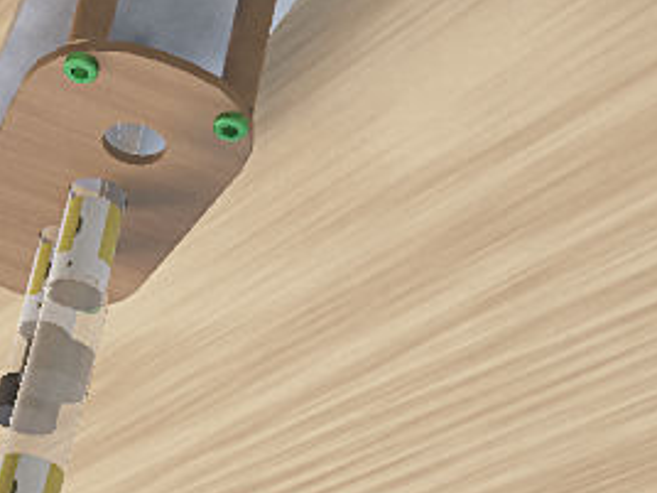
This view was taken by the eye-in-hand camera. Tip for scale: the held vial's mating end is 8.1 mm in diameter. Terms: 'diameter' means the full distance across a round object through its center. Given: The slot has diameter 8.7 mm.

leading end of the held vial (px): x=83, y=278
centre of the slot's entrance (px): x=133, y=144
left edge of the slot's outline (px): x=101, y=137
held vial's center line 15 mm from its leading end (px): x=55, y=381
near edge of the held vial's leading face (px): x=85, y=270

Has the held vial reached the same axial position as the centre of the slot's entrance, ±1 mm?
no
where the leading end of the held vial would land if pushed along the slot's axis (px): x=116, y=138
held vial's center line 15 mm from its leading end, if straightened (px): x=58, y=382

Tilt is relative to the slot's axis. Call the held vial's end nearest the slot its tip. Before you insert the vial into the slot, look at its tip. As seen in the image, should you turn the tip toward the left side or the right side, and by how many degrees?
The left side, 2 degrees

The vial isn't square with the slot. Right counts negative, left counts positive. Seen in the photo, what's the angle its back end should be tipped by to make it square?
-2°

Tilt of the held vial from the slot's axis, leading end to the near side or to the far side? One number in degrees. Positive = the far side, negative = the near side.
0
